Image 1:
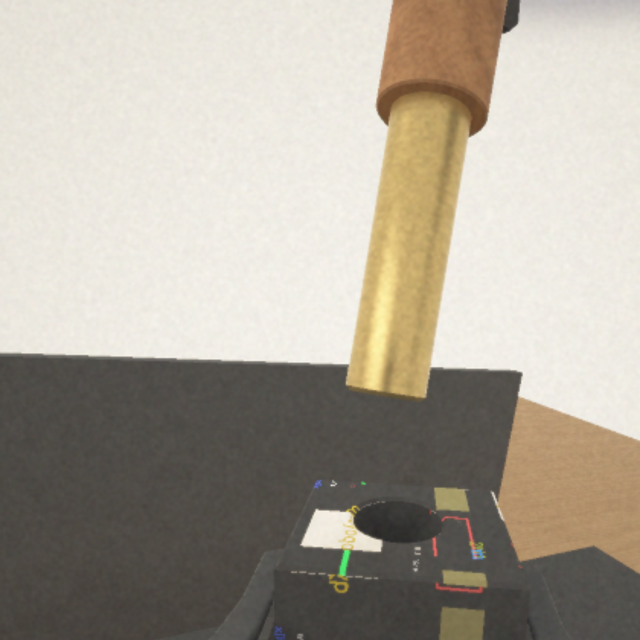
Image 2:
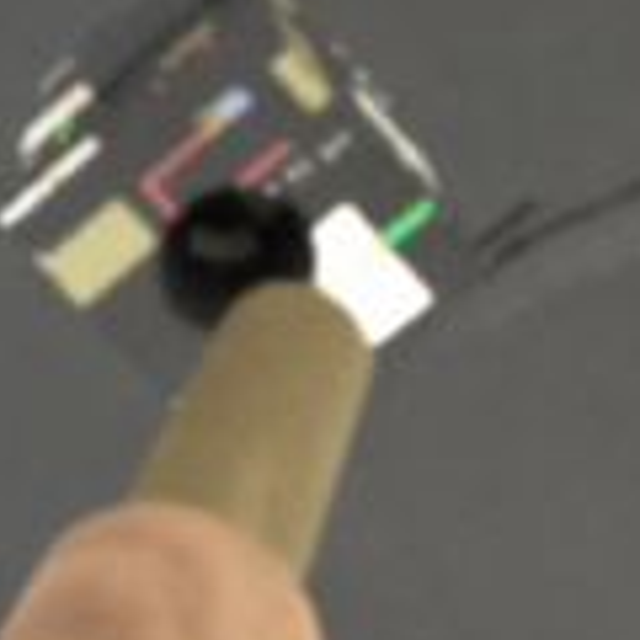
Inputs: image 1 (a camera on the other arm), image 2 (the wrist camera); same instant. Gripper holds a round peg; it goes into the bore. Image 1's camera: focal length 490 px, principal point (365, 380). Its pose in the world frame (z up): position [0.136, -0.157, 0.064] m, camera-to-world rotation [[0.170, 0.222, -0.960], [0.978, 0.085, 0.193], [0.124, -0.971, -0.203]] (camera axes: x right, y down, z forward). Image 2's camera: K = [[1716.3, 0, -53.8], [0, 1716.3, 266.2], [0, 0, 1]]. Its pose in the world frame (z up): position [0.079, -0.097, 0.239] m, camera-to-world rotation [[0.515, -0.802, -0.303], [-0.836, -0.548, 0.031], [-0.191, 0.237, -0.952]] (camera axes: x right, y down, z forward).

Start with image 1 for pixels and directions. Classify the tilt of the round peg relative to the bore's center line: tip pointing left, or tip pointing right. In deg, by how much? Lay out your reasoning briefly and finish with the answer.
Tip at (384, 395)
50 mm back along its center line: (420, 176)
If it were straight, that would be at (393, 157)
The difference has a component of 28.4 px right
At about 4.66 px/mm, that's 28.4 / 4.66 = 6.1 mm
Its rear end leans asin(6.1 / 50) = 7° that way, so its tip points left
Answer: left, 7 deg

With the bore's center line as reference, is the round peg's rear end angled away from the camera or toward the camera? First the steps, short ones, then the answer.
If it were straight, the round peg would be seen about 77° from end-on
It's seen about 88° from end-on
Its rear end leans 88 - 77 = 11° away from the camera, so its tip points toward the camera
Answer: away

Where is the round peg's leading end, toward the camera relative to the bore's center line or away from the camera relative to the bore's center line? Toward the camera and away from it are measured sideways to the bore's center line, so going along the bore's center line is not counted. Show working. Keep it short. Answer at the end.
Image 1: tip at (384, 395), bore at (398, 517)
Image 2: tip at (296, 349), bore at (238, 264)
Let g be the gap along the axis, d the offset away from image 1's camera, and s the offset to the right in image 1
s ≈ -4.3 mm
In image 1 it looks 26.3 mm out along the axis: 0.89 g + 0.46 d + 0.01 s = 26.3
In image 2 it looks 5.3 mm across the axis (right is positive): -0.82 d - 0.57 s = 5.3
Solving: g = 31.4 mm, d = -3.5 mm
Answer: toward

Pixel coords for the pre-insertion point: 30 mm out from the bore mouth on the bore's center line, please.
(403, 398)

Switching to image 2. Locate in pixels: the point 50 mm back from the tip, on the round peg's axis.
(206, 554)

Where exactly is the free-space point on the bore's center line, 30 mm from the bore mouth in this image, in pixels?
(248, 339)

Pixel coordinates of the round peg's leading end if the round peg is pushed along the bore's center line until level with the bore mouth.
(279, 269)

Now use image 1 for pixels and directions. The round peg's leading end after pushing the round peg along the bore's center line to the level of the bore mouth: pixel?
(380, 523)

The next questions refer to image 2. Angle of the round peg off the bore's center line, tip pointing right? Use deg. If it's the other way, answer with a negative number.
14

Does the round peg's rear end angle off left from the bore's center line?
yes
